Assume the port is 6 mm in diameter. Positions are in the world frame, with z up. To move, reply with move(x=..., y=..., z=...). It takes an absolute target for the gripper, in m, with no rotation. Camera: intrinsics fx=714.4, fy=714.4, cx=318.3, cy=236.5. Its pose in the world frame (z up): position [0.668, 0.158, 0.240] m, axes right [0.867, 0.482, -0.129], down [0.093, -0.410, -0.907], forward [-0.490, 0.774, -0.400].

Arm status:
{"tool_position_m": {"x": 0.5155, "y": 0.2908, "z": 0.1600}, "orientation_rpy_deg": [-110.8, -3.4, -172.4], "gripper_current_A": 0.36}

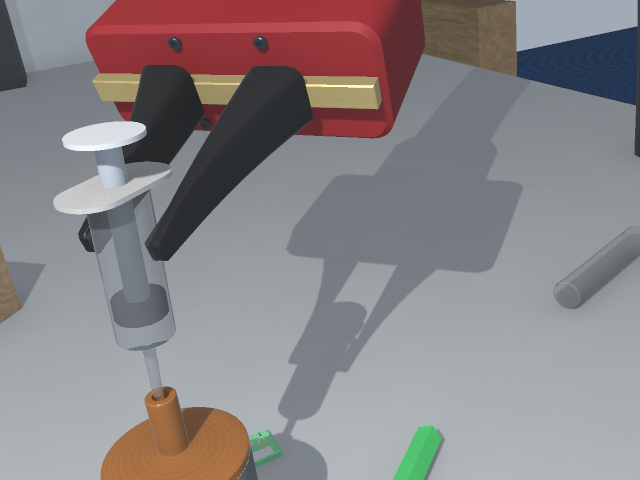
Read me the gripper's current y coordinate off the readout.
0.2908 m

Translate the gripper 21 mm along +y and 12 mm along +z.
move(x=0.5155, y=0.3118, z=0.1720)

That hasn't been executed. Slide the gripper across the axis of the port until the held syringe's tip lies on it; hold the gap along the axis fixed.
move(x=0.5137, y=0.2930, z=0.1600)
